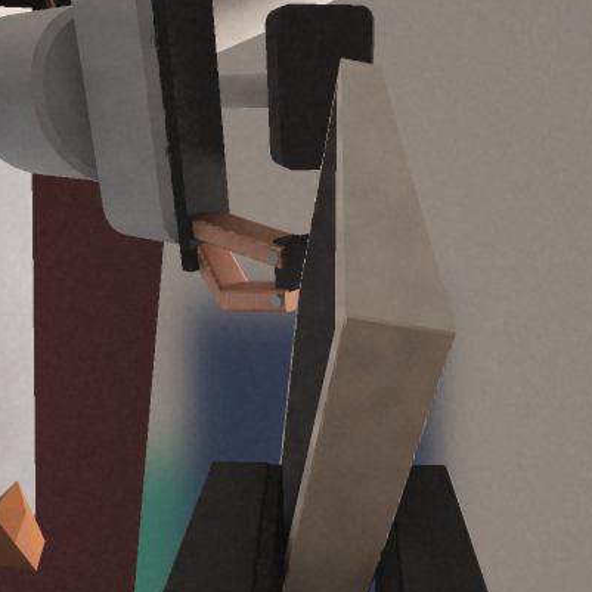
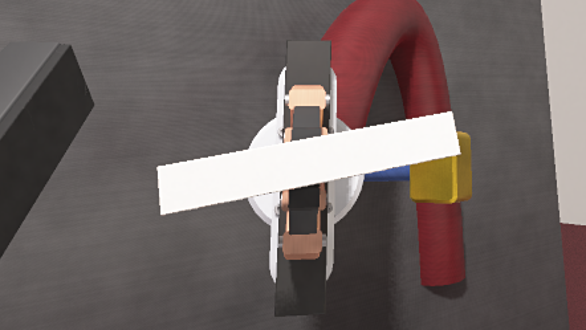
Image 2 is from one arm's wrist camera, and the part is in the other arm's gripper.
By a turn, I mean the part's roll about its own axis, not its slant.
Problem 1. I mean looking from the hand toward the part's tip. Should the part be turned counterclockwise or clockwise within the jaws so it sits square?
Counterclockwise

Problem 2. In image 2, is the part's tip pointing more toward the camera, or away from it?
Toward
